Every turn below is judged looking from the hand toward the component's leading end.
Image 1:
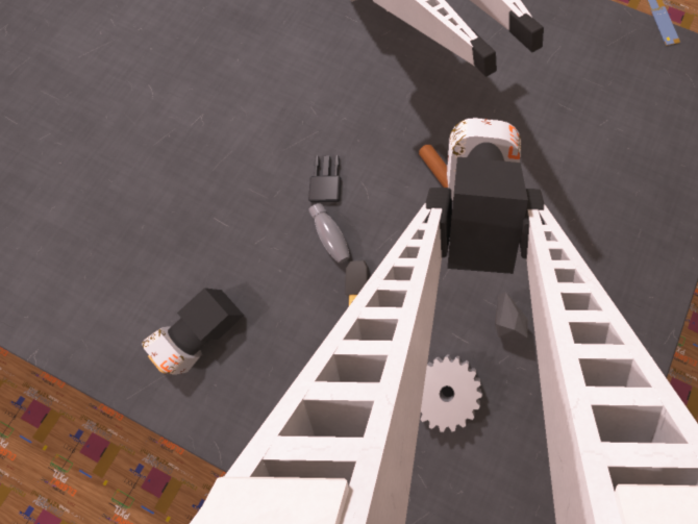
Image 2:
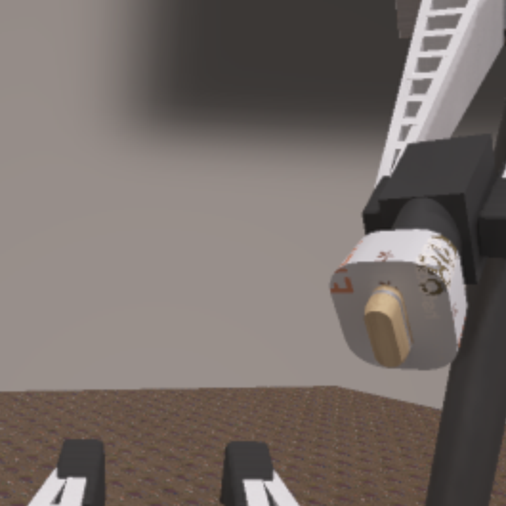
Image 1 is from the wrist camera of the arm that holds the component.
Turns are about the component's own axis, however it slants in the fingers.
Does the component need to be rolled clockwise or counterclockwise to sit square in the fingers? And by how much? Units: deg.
counterclockwise, 6.0 degrees
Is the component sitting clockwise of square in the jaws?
yes
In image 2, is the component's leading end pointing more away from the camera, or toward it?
toward
